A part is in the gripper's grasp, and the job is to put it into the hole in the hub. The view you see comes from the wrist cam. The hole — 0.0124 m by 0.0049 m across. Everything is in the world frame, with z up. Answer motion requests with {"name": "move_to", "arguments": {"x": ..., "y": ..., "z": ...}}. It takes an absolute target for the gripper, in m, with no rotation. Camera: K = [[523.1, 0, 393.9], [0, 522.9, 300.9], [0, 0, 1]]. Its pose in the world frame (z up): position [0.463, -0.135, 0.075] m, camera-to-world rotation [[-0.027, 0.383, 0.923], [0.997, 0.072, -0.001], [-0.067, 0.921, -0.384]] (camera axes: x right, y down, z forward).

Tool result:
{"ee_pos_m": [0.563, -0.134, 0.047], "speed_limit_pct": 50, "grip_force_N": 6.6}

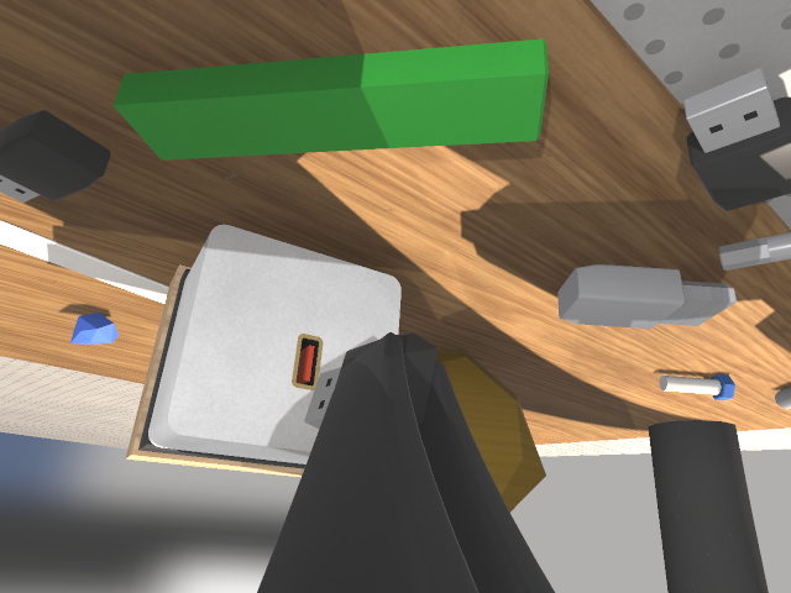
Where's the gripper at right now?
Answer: [0.563, -0.134, 0.047]
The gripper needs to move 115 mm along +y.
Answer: {"name": "move_to", "arguments": {"x": 0.563, "y": -0.019, "z": 0.047}}
